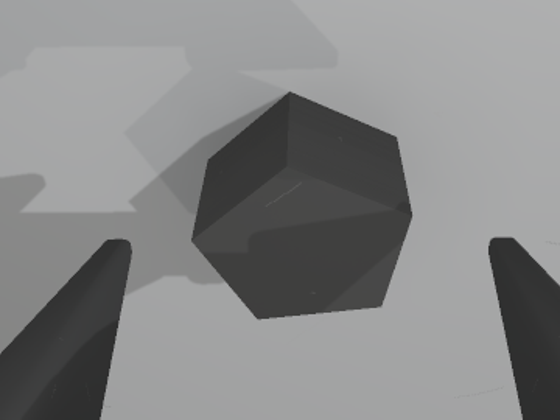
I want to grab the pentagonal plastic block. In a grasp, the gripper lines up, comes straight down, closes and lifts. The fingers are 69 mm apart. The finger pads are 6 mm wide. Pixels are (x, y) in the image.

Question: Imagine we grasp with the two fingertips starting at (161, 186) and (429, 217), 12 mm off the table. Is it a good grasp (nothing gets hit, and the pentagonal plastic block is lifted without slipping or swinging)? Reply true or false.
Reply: true
